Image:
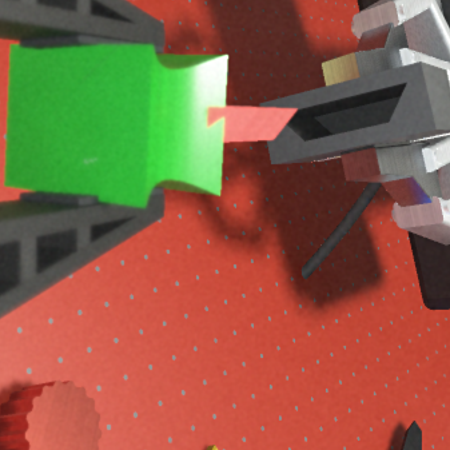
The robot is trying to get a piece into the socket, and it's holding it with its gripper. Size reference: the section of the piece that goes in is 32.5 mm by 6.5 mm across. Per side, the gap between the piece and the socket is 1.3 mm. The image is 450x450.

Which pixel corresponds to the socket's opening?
(342, 115)
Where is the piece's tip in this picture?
(229, 120)
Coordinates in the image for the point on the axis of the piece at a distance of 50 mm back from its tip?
(73, 120)
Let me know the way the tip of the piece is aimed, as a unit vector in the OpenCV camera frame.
[0.57, 0.00, 0.82]
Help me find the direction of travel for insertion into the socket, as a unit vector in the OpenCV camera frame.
[0.54, 0.02, 0.84]
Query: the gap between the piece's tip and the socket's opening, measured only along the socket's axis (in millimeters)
53.3 mm
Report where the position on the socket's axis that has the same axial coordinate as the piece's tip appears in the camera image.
(253, 109)
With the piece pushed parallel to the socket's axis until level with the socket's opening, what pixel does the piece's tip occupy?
(322, 124)
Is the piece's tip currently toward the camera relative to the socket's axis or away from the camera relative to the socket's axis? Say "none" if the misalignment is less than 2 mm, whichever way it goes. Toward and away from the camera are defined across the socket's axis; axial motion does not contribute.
Away
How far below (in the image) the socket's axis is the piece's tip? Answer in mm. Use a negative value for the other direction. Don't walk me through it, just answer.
2.7
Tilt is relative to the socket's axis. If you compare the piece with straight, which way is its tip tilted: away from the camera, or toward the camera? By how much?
Toward the camera, 2 degrees
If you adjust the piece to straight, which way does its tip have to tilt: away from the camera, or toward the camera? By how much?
Away from the camera, 2 degrees
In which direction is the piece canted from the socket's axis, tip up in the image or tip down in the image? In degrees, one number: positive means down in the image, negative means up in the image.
-1
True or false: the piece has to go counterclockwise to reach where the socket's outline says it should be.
True.
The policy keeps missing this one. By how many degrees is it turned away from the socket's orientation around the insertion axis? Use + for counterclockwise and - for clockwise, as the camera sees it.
-16°
